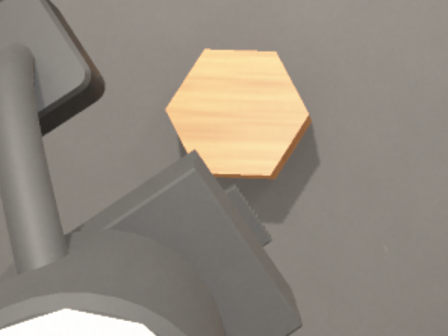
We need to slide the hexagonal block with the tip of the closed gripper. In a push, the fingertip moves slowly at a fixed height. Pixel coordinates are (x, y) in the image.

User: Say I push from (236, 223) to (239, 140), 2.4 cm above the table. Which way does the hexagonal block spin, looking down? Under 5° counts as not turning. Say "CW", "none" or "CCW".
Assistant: none
